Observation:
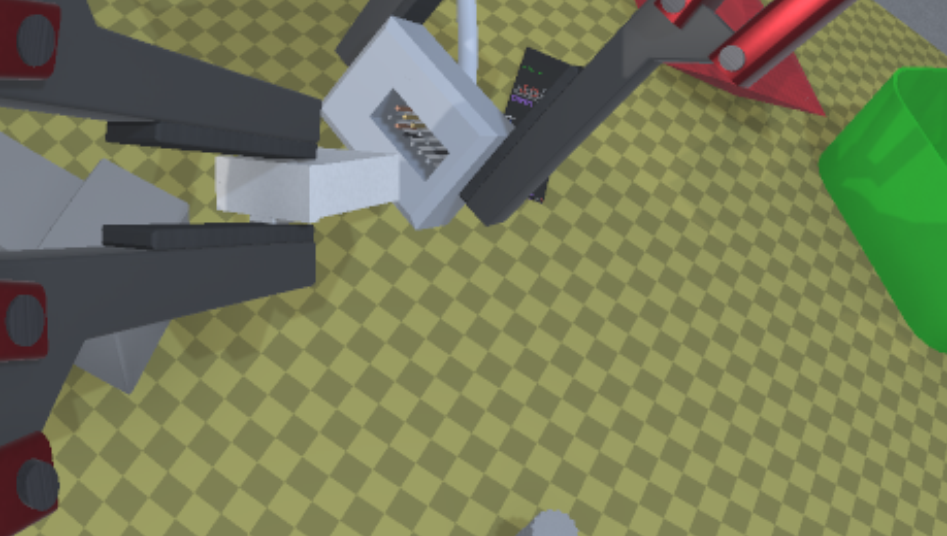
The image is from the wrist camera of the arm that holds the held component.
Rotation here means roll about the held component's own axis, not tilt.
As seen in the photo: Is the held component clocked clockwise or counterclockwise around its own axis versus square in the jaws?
Clockwise

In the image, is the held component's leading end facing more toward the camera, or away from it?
Away
